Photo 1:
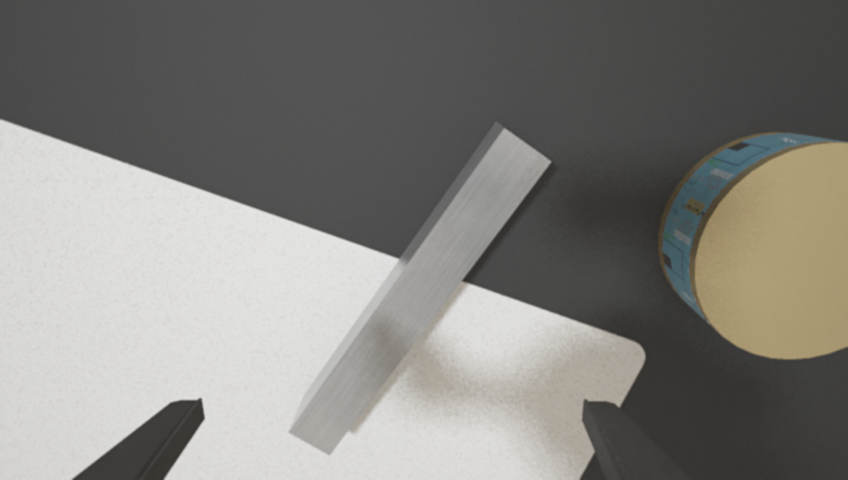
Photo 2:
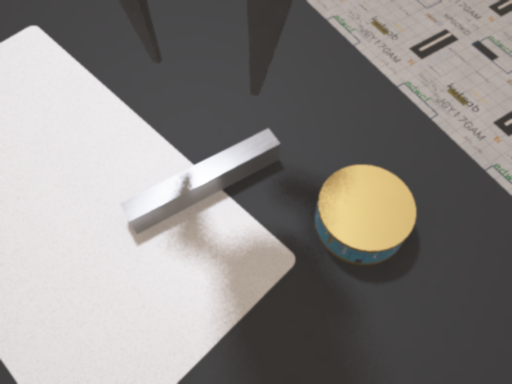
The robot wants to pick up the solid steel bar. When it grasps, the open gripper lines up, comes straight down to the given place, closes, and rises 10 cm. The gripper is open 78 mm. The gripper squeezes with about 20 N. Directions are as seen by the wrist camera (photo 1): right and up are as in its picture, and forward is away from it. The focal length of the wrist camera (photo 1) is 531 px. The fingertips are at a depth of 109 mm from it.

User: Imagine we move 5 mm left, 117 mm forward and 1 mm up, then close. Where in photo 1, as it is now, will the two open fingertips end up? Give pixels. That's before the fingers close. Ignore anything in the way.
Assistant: (305, 319) and (487, 319)

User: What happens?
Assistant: It swings in the fingers, since they grip too far from its center of mass.

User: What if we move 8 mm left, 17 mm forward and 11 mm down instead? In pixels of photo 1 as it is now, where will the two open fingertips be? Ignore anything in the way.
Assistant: (198, 430) and (526, 432)

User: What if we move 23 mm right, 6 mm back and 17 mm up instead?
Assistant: (306, 329) and (709, 329)

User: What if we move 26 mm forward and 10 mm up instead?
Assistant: (246, 338) and (551, 338)

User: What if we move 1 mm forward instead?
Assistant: (206, 405) and (580, 407)

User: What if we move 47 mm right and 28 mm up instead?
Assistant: (431, 272) and (814, 270)

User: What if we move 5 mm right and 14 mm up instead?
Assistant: (229, 342) and (607, 342)

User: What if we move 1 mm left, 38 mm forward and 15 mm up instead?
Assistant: (254, 310) and (536, 310)
